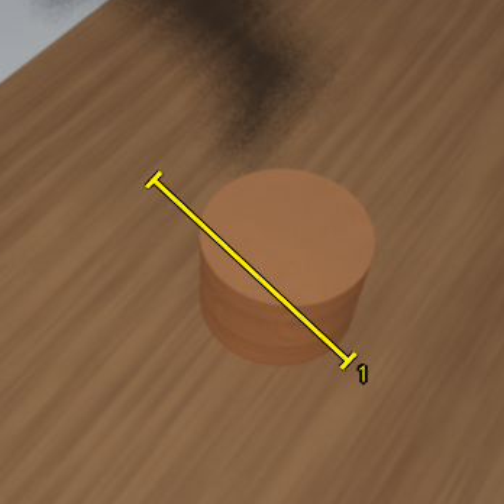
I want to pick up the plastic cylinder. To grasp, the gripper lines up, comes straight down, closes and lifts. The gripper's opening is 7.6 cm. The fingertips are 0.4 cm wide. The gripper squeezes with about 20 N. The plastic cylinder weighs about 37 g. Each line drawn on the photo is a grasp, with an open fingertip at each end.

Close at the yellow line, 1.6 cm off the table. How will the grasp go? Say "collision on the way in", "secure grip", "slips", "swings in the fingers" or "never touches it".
secure grip
